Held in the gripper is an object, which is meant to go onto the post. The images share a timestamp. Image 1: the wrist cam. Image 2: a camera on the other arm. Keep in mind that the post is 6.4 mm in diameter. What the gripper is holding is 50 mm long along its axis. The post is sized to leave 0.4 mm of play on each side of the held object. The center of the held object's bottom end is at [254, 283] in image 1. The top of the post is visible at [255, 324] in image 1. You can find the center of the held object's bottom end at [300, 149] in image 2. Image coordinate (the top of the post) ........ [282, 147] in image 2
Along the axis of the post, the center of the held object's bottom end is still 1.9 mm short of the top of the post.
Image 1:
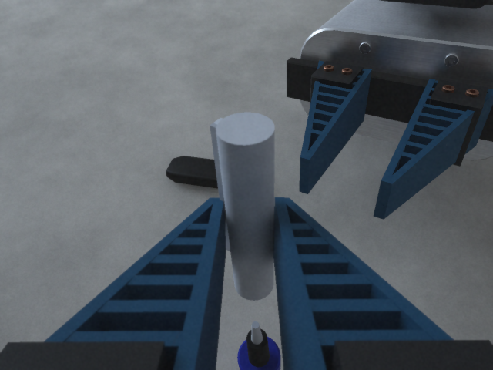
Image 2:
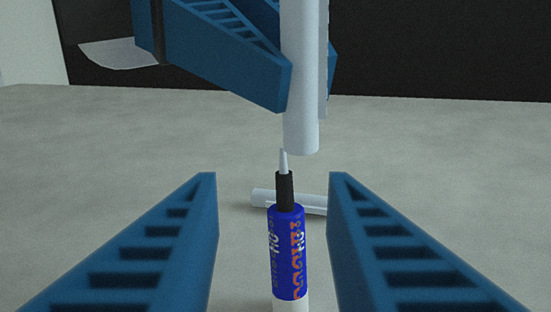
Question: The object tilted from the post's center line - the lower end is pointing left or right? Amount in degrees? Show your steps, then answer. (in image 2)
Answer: Lower end at [300, 149]
30 mm back along its center line: [300, 49]
If it were straight, that would be at [297, 48]
The difference has a component of 2.6 px right
At about 3.6 px/mm, that's 2.6 / 3.6 = 0.7 mm
Its back end leans asin(0.7 / 30) = 1° that way, so its lower end points left
=> left, 1°

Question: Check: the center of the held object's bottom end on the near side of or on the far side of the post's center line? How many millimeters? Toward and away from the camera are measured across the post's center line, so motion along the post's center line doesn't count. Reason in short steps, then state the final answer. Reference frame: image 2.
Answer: Image 2: lower end at [300, 149], post at [282, 147]
Image 1: lower end at [254, 283], post at [255, 324]
Let g be the gap along the axis, d the offset away from image 2's camera, and s the offset to the right in image 2
s ≈ 5.8 mm
In image 2 it looks -1.0 mm out along the axis: 0.95 g + 0.31 d - 0.01 s = -1.0
In image 1 it looks 10.5 mm out along the axis: 0.39 g - 0.73 d + 0.57 s = 10.5
Solving: g = 1.9 mm, d = -8.8 mm
=> near side, 8.8 mm

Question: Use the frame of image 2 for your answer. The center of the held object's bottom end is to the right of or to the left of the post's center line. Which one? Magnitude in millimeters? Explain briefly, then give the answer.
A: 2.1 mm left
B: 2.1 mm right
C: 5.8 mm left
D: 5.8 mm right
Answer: Lower end at [300, 149], post at [282, 147]
Gap along the axis ≈ 1.9 mm
Pushed straight on, it lands at [301, 155]
Its miss has a component of 18.3 px right
Scale that way ≈ 3.17 px/mm
Offset = 18.3 / 3.17 = 5.8 mm
=> D

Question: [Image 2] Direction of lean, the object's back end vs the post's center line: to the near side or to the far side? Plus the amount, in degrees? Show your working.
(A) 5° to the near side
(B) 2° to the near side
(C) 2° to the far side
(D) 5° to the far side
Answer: If it were straight, the object would be seen about 72° from end-on
It's seen about 67° from end-on
Its back end leans 72 - 67 = 5° to the near side, so its lower end points to the far side
=> A
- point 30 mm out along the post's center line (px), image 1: [248, 261]
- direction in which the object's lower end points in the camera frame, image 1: [0.04, 0.74, 0.67]
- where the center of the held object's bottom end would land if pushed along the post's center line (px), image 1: [254, 286]
